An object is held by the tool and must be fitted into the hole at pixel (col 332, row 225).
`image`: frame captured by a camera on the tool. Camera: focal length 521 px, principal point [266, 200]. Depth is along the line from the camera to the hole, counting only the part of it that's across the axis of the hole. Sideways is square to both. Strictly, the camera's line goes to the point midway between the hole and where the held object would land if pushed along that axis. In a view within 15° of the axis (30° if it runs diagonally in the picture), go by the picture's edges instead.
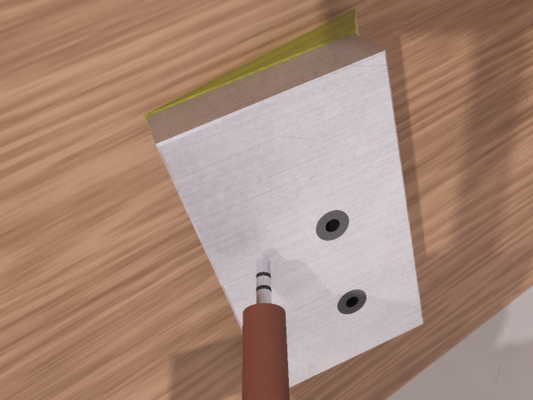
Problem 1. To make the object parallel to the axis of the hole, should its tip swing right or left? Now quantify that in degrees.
23 deg left
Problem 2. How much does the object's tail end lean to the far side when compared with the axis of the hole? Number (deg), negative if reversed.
9
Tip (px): [263, 260]
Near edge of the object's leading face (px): [260, 258]
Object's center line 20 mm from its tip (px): [264, 338]
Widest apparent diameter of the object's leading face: 10 px
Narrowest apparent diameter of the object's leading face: 6 px
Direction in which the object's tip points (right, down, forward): [-0.02, -0.77, 0.64]
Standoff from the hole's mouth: 4.1 mm
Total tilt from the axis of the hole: 25 deg
